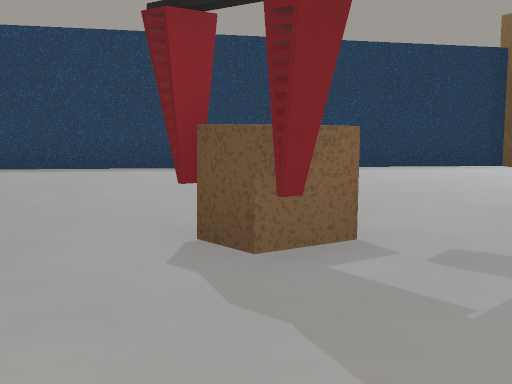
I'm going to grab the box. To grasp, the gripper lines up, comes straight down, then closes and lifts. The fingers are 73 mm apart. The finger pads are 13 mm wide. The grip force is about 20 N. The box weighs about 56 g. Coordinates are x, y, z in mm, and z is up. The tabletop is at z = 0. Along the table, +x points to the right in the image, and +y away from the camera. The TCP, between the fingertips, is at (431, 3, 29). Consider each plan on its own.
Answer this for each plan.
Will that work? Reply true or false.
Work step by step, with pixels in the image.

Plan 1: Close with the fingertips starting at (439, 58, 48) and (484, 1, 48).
Open fingertips: (253, 148) and (342, 154)
Their height above the table: 48 mm
Way in: clear.
The fingers overlap it by 14 mm from their tips.
Width at the pads: 49 mm
Once gripped, the pads press on it head-on.
Weight: about 56 g
Center of mass: (278, 182), 11 mm horizontally from the middle of where it's gripped
The pads can hold that.
Answer: true

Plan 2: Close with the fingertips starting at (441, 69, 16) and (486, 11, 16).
Open fingertips: (255, 200) and (341, 214)
Their height above the table: 16 mm
Way in: clear.
The fingers overlap it by 46 mm from their tips.
Width at the pads: 51 mm
Once gripped, the pads press on it head-on.
Weight: about 56 g
Center of mass: (278, 182), 18 mm horizontally from the middle of where it's gripped
The pads can hold that.
Answer: true

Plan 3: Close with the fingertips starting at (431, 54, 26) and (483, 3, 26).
Open fingertips: (238, 185) and (337, 196)
Their height above the table: 26 mm
Way in: clear.
The fingers overlap it by 36 mm from their tips.
Width at the pads: 52 mm
Once gripped, the pads press on it about 5° from head-on.
Weight: about 56 g
Center of mass: (278, 182), 6 mm horizontally from the middle of where it's gripped
The pads can hold that.
Answer: true

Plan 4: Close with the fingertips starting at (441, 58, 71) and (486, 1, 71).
Open fingertips: (256, 109) and (346, 108)
Their height above the table: 71 mm
Way in: clear.
Between the pads: nothing. They close 9 mm short of it.
Answer: false

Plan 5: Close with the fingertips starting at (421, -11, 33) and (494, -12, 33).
Open fingertips: (215, 183) and (365, 185)
Their height above the table: 33 mm
Way in: clear.
The fingers overlap it by 29 mm from their tips.
They meet a corner or a slope.
That's too steep for friction to hold.
Answer: false

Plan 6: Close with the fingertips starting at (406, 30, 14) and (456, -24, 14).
Open fingertips: (192, 210) and (286, 227)
Their height above the table: 14 mm
Way in: clear.
The fingers overlap it by 47 mm from their tips.
Width at the pads: 50 mm
Once gripped, the pads press on it head-on.
Weight: about 56 g
Center of mass: (278, 182), 33 mm horizontally from the middle of where it's gripped
The pads can hold that.
Answer: true
